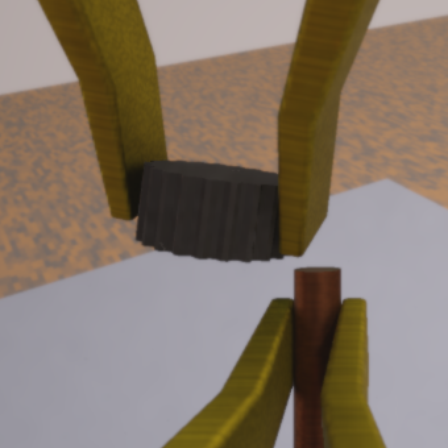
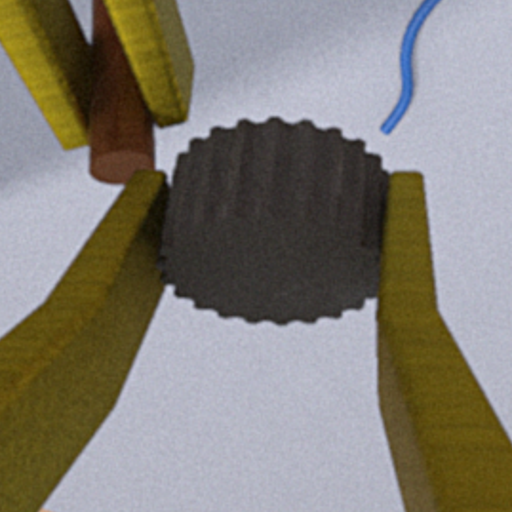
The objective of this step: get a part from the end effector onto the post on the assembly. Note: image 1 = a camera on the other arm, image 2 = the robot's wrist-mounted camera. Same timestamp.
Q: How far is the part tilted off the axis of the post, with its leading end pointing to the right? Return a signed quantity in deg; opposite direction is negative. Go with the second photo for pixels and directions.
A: +10
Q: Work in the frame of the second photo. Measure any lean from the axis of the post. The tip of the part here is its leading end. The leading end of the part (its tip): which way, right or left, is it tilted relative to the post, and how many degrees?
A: Right, 10°
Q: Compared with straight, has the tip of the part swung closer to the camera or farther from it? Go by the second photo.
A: farther
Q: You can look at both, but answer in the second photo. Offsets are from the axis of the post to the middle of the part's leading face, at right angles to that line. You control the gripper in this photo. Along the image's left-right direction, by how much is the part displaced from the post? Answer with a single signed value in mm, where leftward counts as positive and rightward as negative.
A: -19.7 mm
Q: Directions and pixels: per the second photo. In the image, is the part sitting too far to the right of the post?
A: Yes
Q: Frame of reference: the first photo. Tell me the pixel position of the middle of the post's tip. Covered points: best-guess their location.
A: (317, 269)
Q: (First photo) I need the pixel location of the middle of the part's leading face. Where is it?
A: (216, 243)
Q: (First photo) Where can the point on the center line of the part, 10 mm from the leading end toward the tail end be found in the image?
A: (223, 189)
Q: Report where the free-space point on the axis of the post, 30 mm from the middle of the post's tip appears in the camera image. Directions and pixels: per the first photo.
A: (317, 97)
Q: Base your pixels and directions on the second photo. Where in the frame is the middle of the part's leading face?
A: (282, 180)
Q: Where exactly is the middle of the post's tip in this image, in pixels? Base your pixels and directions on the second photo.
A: (122, 169)
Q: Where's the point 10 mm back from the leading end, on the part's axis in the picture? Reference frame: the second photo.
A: (276, 250)
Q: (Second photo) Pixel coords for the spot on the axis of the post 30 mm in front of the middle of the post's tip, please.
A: (123, 408)
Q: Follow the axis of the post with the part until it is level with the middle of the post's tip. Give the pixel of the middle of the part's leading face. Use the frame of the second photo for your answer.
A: (279, 153)
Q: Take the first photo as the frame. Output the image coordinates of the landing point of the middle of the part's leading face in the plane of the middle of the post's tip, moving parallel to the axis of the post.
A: (216, 266)
